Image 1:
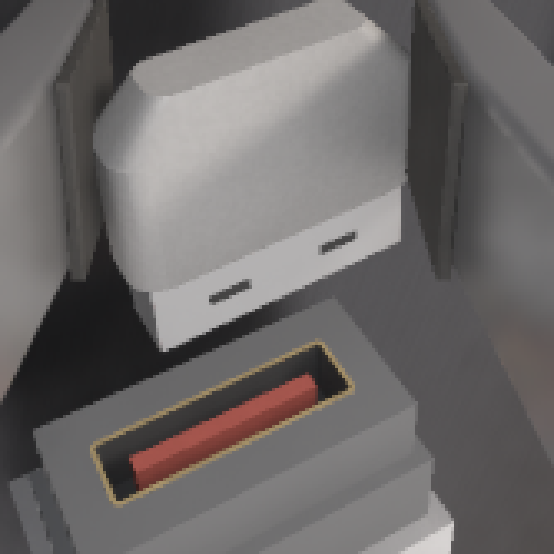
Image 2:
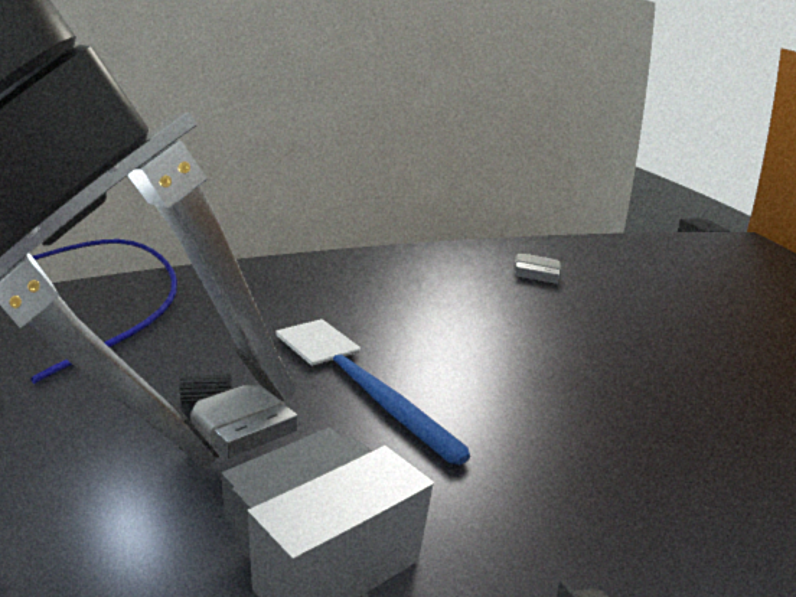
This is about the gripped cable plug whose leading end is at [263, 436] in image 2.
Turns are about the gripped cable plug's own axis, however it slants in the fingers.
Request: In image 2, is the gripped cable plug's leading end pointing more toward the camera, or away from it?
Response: toward

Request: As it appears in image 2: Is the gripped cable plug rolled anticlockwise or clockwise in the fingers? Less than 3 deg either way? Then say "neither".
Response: clockwise

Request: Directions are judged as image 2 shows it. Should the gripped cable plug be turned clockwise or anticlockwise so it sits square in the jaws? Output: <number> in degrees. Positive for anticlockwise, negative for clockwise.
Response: 29
